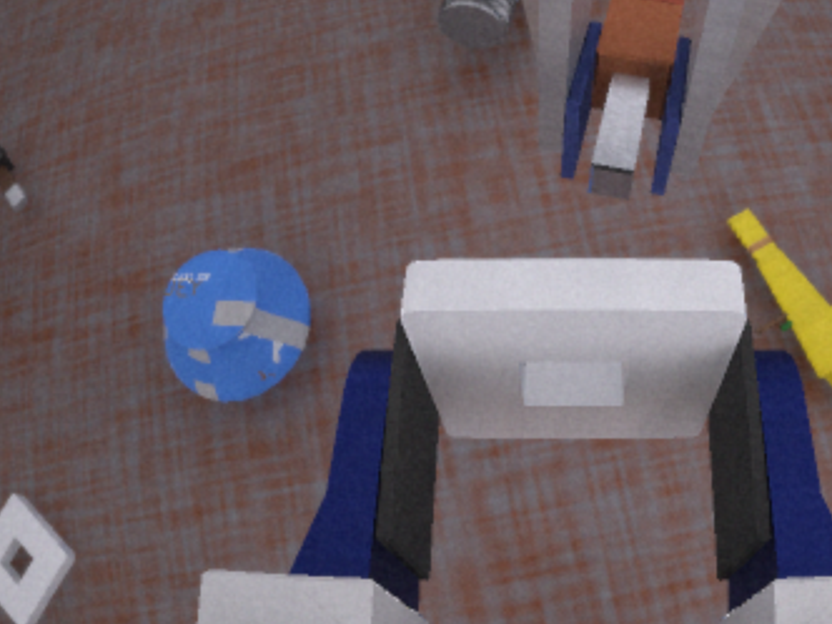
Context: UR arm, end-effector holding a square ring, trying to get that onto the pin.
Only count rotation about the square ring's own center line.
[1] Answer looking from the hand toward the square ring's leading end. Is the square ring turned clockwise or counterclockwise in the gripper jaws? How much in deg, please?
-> 0 degrees
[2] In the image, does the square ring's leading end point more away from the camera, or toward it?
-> Away
